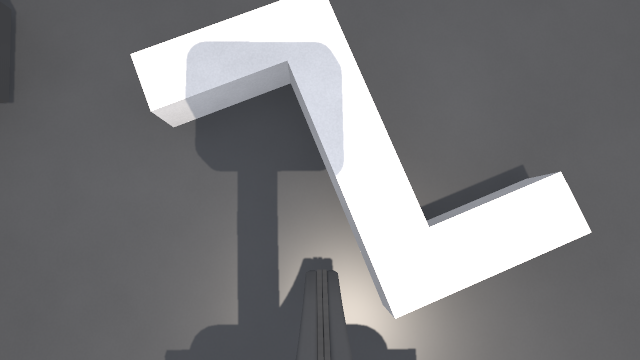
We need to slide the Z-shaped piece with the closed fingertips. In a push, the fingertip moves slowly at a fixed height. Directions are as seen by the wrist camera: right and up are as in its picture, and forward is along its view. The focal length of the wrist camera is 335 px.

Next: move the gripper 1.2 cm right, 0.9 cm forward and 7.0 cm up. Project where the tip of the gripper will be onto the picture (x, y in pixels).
(352, 94)

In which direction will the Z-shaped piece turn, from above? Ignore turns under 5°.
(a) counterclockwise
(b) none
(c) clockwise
b
